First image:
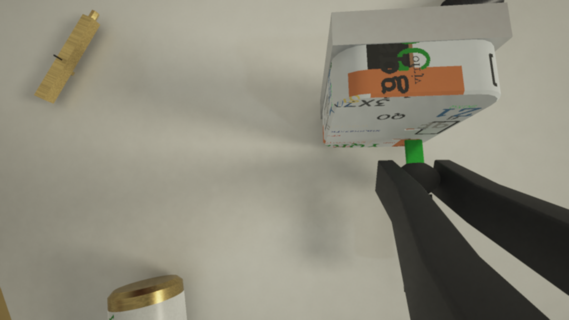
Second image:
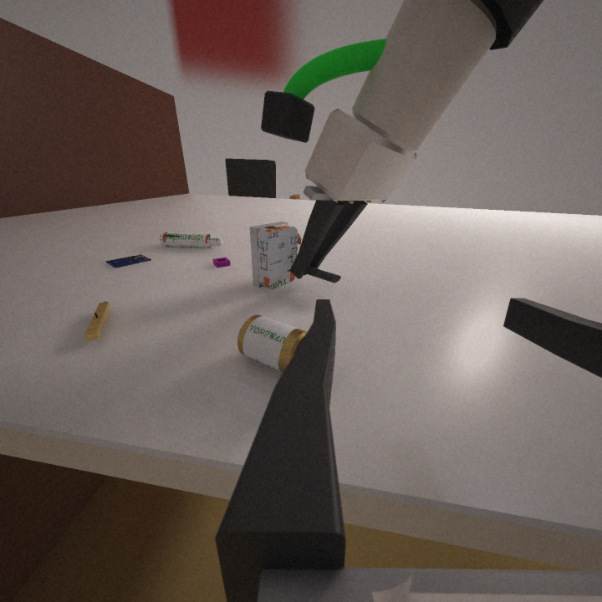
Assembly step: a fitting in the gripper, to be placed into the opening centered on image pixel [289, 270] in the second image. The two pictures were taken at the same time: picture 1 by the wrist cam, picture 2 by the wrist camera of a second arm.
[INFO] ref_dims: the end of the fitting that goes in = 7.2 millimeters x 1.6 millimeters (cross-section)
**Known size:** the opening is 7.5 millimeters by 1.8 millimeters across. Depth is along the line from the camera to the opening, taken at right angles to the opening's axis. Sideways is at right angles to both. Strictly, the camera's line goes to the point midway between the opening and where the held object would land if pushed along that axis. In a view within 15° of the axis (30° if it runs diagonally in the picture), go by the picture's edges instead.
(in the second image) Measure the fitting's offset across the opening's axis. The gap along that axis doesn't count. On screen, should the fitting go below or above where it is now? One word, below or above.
below

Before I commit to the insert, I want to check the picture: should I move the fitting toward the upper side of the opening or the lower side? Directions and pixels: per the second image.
Move it toward the lower side in the picture.

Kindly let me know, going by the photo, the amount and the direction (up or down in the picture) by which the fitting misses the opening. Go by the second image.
Up, 6.3 mm
